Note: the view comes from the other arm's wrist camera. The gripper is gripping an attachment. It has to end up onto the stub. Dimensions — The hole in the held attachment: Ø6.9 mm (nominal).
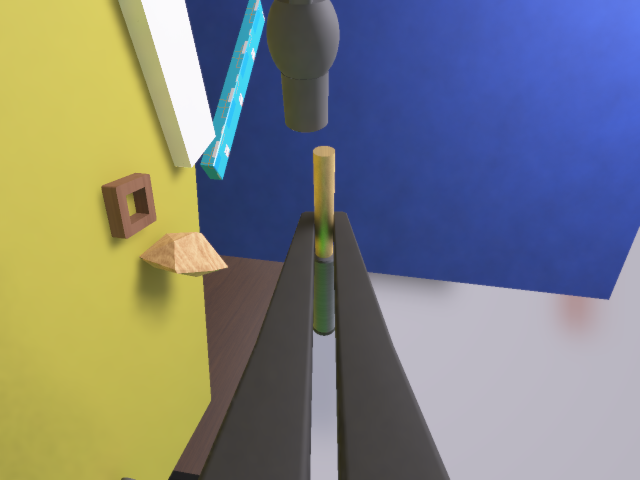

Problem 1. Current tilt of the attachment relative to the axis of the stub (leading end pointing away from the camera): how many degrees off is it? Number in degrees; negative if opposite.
5
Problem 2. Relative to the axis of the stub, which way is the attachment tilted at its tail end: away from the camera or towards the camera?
Towards
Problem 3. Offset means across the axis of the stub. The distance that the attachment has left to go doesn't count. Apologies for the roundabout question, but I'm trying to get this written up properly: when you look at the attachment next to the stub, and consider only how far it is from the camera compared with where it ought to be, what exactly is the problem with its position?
It's too far from the camera
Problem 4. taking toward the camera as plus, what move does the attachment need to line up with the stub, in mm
+8.6 mm
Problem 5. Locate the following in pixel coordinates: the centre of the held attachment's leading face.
(306, 122)
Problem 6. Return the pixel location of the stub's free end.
(324, 151)
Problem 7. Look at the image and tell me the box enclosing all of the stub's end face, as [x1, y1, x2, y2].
[313, 145, 335, 156]
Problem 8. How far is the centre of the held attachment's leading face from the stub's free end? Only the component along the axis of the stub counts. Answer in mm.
4.9 mm
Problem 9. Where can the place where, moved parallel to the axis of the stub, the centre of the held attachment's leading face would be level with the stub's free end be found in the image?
(307, 137)
